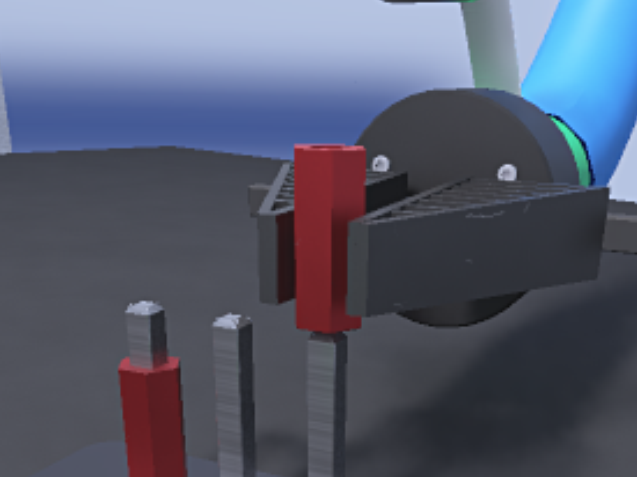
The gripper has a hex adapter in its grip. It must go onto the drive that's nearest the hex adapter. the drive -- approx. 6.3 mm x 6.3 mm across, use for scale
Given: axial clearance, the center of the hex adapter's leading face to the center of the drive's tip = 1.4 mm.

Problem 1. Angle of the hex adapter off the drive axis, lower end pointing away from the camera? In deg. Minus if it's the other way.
0

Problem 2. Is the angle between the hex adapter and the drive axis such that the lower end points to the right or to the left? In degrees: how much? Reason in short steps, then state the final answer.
Lower end at x=327, y=324
30 mm back along its center line: x=329, y=167
If it were straight, that would be at x=329, y=167
The difference has a component of 0.1 px to the right
At about 5.33 px/mm, that's 0.1 / 5.33 = 0.0 mm
Its upper end leans asin(0.0 / 30) = 0° that way
So: 0 degrees

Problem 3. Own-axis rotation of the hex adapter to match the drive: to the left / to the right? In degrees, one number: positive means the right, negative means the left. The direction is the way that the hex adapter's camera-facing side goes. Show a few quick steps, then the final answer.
Across its lower end, its midline runs from x=296, y=319 to x=359, y=328
Matched to the drive, that would run from x=296, y=319 to x=359, y=328
So it's rolled about 0°
So: 0

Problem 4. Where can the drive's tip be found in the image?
x=327, y=330

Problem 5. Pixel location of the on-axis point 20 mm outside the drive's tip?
x=328, y=229

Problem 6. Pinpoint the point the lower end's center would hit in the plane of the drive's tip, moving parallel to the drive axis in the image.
x=327, y=331
